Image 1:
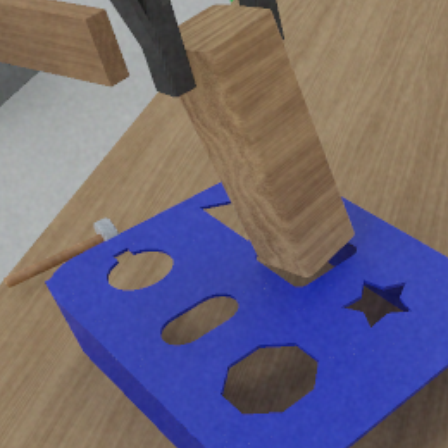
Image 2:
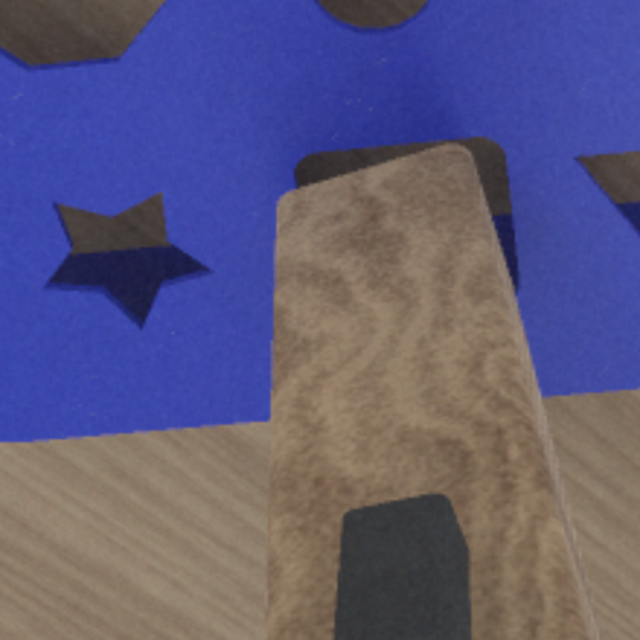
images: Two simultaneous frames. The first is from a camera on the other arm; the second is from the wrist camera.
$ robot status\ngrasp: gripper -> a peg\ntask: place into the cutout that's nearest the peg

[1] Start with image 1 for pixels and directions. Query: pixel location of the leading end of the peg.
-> (307, 246)

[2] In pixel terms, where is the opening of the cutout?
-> (306, 253)

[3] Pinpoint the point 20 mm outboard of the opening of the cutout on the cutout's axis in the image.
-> (296, 213)

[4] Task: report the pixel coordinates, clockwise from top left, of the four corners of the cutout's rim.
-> (251, 256), (312, 220), (361, 250), (299, 290)

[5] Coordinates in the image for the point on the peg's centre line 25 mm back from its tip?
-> (285, 195)

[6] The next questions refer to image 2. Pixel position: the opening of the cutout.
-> (409, 231)

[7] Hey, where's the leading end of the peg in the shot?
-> (397, 252)

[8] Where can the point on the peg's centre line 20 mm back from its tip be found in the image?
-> (407, 330)

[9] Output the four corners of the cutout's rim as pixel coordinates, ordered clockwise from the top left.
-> (289, 154), (503, 134), (522, 303), (321, 322)

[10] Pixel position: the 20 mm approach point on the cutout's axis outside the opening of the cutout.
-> (407, 321)

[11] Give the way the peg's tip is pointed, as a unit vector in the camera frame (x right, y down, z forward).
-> [-0.09, -0.34, 0.94]

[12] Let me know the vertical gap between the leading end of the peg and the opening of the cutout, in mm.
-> 4

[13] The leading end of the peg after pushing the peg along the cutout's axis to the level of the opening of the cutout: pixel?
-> (398, 233)

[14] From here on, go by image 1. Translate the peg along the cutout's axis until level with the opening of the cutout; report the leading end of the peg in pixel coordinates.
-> (309, 254)

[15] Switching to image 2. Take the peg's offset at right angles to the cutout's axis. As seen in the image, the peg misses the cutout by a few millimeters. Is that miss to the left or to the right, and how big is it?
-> To the left, 2 mm

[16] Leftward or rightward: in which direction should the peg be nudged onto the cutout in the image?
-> Rightward

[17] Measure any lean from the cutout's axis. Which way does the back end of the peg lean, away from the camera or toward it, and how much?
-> Toward the camera, 7 degrees.

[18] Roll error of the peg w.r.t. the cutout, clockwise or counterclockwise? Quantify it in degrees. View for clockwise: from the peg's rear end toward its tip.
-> 9° counterclockwise

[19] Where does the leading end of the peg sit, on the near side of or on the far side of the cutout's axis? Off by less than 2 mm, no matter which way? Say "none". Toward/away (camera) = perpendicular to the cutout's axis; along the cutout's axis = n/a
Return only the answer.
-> none
